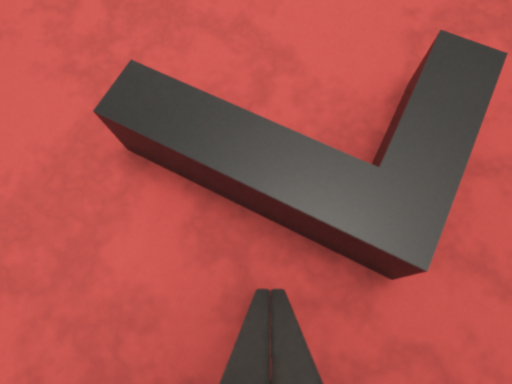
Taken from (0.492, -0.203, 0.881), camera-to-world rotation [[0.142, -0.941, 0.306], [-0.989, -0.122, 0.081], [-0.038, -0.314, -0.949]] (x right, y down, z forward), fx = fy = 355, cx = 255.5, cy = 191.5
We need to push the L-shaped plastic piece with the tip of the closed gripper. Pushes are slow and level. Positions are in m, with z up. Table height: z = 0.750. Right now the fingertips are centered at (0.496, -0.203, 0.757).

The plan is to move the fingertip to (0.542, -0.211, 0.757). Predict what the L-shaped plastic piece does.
It slides along with almost no turn.

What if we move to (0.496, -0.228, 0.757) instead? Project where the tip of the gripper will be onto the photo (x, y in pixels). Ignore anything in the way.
(347, 308)
